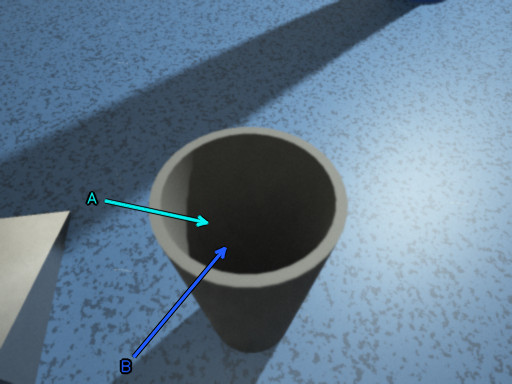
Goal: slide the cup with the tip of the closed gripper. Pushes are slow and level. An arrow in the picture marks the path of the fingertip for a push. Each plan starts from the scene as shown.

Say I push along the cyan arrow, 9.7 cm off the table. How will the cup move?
It starts to tip over.

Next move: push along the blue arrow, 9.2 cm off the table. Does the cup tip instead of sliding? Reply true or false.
true
